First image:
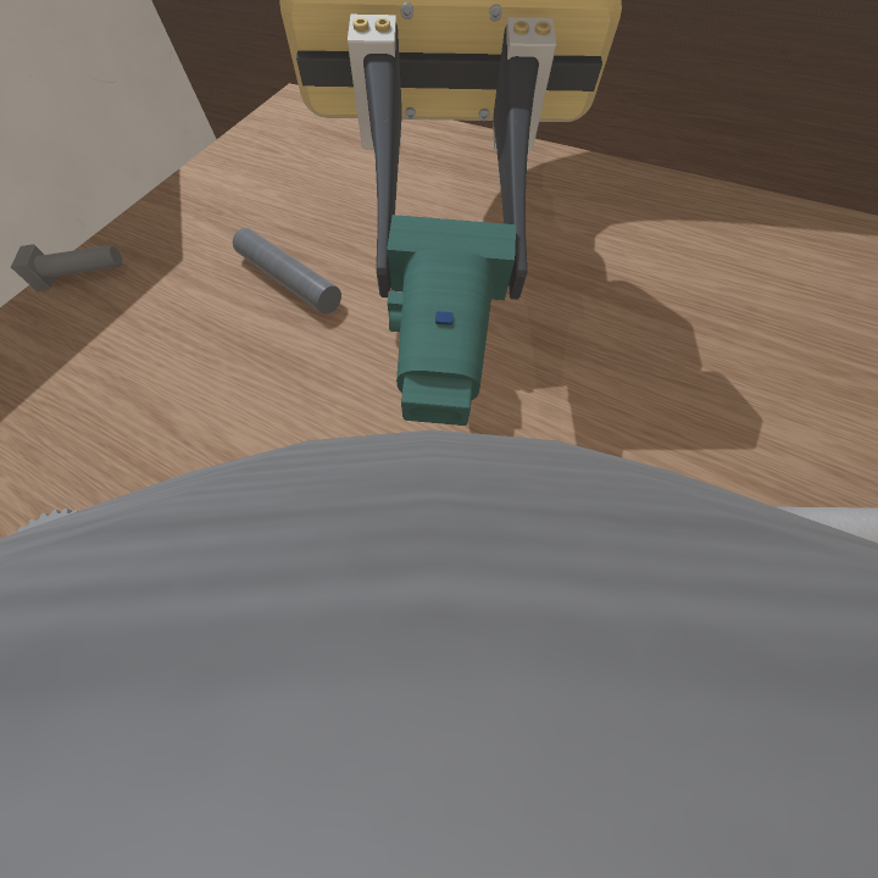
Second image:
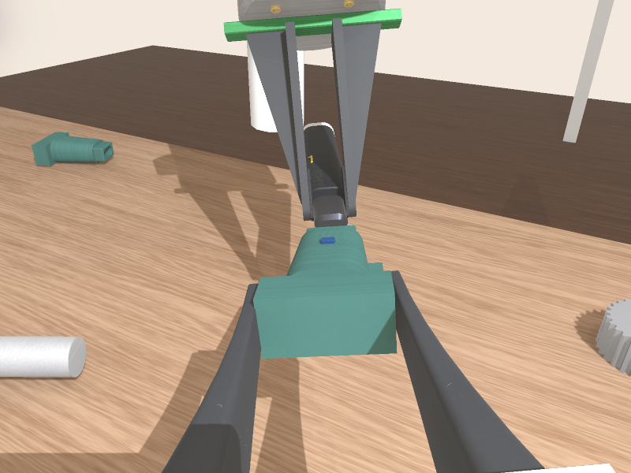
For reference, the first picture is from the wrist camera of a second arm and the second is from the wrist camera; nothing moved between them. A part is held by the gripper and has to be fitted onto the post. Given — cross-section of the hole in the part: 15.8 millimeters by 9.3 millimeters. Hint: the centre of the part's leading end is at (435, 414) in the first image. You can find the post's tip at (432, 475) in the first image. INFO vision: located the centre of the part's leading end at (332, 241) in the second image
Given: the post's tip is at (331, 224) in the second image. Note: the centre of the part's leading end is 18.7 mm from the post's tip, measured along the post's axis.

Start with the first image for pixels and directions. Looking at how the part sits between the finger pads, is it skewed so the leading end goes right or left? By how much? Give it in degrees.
Left, 5°

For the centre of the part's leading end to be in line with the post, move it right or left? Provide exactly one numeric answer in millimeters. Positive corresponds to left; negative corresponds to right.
0.8

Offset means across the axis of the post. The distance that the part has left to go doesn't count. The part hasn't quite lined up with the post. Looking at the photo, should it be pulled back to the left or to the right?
It should be pulled back to the left.

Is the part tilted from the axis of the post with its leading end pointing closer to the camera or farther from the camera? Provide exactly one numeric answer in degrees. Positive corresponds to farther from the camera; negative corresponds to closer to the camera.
7

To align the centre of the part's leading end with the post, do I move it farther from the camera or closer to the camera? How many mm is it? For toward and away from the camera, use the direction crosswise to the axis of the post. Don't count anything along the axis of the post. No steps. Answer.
Farther, 1.9 mm
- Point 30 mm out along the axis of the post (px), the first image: (432, 386)
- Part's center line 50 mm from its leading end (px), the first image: (448, 278)
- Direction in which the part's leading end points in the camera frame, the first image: [-0.09, 0.93, -0.34]
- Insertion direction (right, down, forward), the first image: [0.00, 0.89, -0.46]
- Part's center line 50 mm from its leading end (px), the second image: (327, 301)
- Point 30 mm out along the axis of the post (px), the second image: (336, 259)
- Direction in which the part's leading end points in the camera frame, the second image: [0.06, -0.36, 0.93]
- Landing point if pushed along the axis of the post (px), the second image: (329, 221)
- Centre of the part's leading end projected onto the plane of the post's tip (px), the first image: (435, 472)
